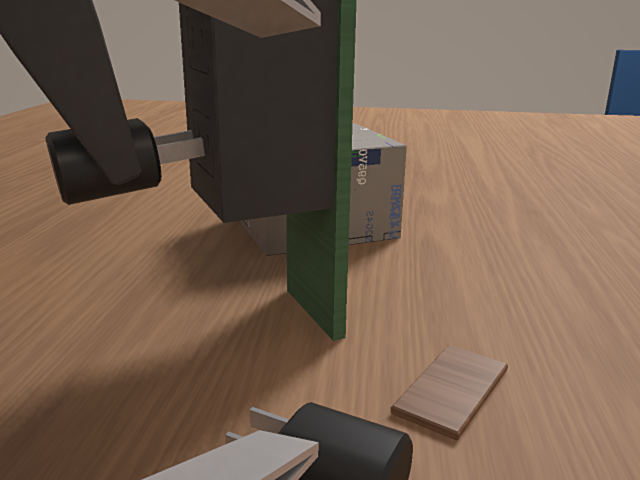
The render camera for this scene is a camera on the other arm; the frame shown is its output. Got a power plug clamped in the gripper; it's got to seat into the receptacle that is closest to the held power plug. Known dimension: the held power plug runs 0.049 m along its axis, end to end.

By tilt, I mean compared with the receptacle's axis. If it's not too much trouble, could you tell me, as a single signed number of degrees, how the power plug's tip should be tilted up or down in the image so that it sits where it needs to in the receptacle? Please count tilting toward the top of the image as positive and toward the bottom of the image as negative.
-5.8°
